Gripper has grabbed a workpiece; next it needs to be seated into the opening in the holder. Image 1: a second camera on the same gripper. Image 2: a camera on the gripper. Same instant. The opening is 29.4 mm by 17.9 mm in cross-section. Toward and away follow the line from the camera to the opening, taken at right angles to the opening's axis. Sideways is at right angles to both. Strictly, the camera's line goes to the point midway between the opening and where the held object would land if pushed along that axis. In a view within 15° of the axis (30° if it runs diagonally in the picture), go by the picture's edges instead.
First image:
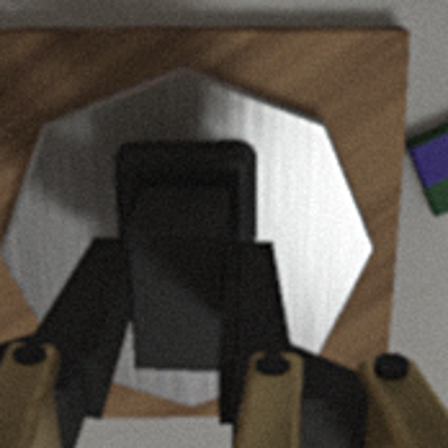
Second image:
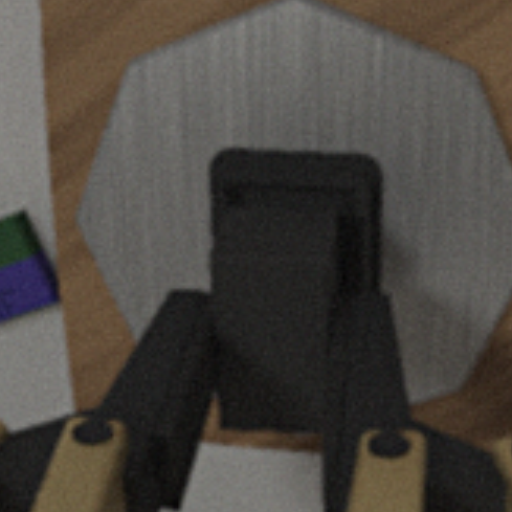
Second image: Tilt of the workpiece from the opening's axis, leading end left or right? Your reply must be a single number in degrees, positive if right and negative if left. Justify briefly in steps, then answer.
Leading end at [285, 289]
20 mm back along its center line: [272, 348]
If it were straight, that would be at [258, 346]
The difference has a component of 13.3 px right
At about 7.24 px/mm, that's 13.3 / 7.24 = 1.8 mm
Its tail end leans asin(1.8 / 20) = 5° that way, so its leading end points left
=> -5
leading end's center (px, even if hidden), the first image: [187, 254]
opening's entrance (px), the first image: [187, 244]
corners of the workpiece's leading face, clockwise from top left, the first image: [147, 189], [226, 191], [226, 313], [152, 311]
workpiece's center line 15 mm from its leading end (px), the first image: [180, 290]
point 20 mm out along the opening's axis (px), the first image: [188, 292]
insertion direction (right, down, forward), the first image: [-0.10, -0.20, 0.97]
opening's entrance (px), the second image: [290, 279]
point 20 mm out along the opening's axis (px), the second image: [264, 333]
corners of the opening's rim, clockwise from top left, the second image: [233, 190], [345, 195], [345, 362], [239, 355]
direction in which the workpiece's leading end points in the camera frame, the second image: [-0.01, -0.19, 0.98]
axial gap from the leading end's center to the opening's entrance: 4.3 mm
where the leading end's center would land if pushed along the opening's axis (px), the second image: [290, 279]
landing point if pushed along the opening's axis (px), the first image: [187, 244]
